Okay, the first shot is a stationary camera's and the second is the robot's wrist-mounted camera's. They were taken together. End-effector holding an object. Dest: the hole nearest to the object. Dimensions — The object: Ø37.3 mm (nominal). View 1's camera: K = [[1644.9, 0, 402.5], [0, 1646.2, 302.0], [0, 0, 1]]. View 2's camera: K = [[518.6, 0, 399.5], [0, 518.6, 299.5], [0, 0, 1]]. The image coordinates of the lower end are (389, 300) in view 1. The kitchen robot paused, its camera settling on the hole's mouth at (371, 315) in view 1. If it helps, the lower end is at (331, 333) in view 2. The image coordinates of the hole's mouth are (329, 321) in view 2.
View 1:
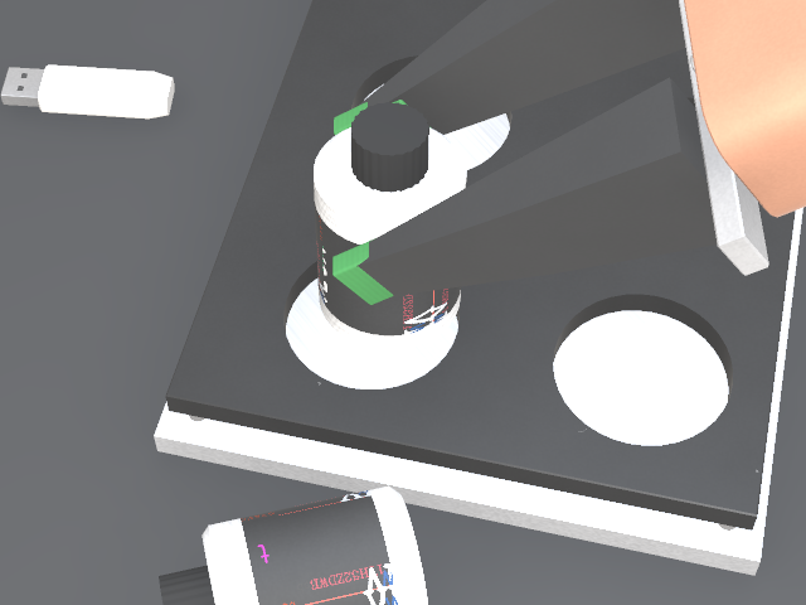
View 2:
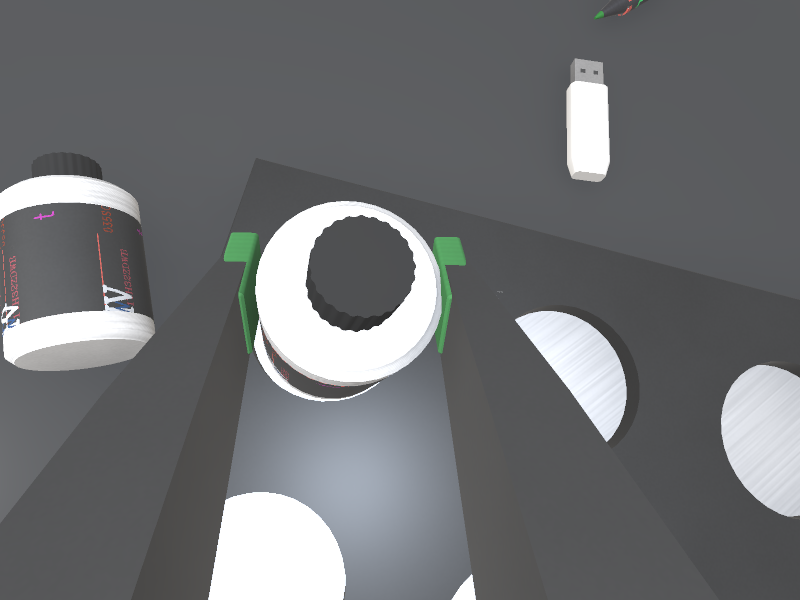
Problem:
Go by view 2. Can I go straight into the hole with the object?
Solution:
No. Swing the object's top 7° left, pivoting on its lower end. Shift the object 5 mm up in the image. Then guide it straight in.
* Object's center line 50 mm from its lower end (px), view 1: (389, 162)
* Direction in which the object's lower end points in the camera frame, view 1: [-0.01, 0.66, 0.75]
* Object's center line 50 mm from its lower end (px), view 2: (355, 283)
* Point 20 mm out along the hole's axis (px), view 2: (326, 303)
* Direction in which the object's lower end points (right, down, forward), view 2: [-0.22, 0.25, 0.94]
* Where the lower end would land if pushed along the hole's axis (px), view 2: (331, 337)
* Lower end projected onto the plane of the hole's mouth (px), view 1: (389, 312)

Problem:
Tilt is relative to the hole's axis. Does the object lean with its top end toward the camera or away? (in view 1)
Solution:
away

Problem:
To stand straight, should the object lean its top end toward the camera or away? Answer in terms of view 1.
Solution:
toward
